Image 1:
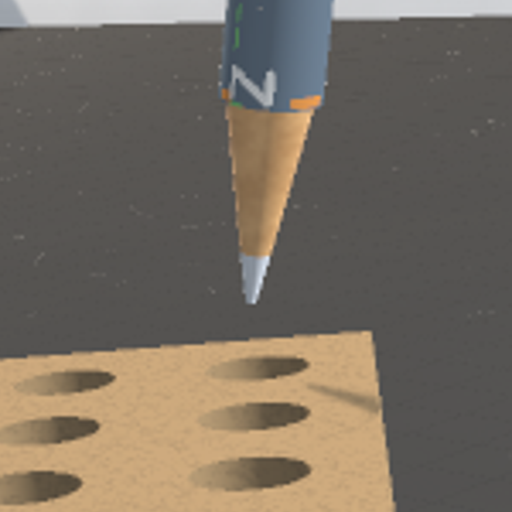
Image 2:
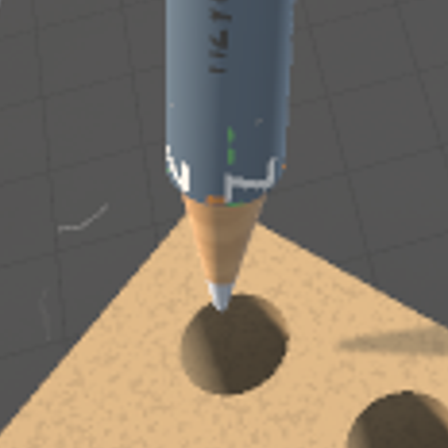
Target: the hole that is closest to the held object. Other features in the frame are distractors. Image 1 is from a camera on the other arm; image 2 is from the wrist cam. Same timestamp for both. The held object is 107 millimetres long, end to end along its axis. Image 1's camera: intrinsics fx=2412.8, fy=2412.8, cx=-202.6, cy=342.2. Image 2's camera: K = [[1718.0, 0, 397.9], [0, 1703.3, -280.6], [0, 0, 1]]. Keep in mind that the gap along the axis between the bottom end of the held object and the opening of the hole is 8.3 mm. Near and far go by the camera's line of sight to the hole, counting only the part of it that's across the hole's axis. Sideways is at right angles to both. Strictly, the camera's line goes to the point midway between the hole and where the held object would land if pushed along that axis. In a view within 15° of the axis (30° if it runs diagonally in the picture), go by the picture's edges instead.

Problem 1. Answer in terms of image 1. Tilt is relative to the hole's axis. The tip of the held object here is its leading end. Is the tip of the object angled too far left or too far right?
Too far left

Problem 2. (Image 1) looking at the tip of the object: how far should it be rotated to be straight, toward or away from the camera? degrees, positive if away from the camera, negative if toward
-8°

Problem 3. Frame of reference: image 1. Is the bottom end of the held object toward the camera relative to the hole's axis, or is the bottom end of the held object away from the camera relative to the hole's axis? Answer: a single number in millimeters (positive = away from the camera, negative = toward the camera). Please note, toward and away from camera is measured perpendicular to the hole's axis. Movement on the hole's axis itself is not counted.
-0.2
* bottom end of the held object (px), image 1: (250, 301)
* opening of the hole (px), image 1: (257, 368)
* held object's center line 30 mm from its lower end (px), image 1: (274, 60)
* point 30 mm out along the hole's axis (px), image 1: (236, 125)
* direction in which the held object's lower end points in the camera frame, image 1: [-0.03, 0.94, 0.35]
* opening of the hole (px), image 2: (234, 343)
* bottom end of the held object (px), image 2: (220, 306)
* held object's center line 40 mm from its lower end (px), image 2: (228, 62)
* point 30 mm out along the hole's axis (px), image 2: (180, 194)
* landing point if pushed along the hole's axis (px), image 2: (234, 344)
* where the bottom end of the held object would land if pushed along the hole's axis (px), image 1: (256, 368)

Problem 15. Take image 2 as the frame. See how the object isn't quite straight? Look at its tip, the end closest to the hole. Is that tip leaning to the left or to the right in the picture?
Left
